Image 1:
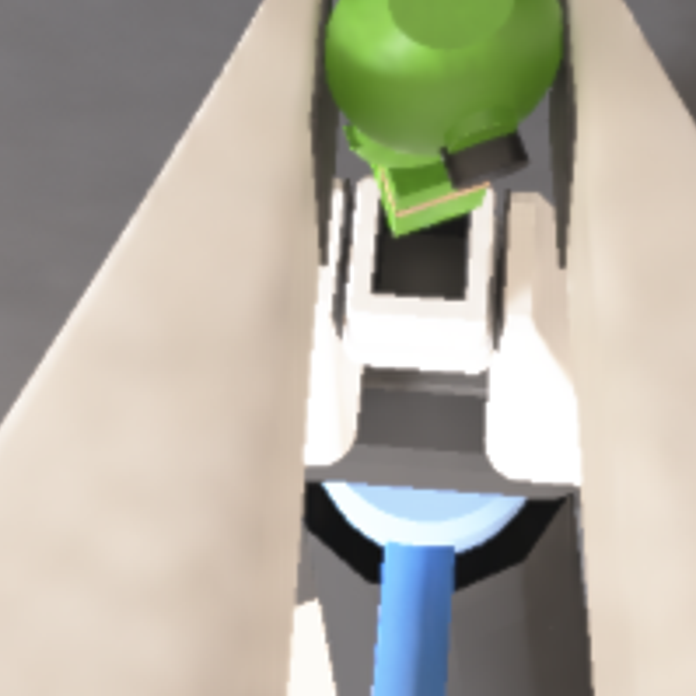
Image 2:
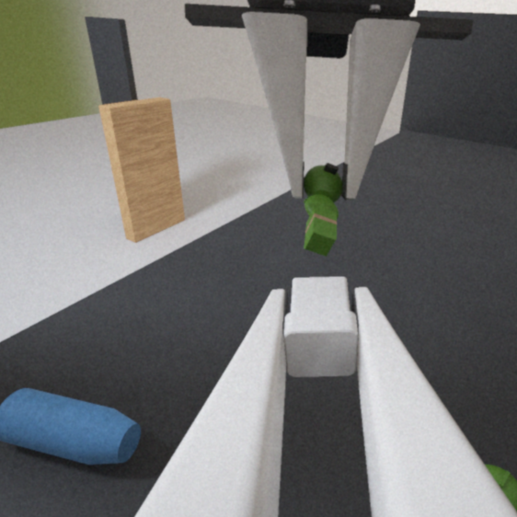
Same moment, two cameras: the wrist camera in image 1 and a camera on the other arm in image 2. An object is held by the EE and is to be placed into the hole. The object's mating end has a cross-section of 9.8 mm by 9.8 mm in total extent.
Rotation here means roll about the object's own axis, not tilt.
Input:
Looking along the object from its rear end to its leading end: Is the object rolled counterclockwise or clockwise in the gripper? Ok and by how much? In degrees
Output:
Counterclockwise, 19.7 degrees
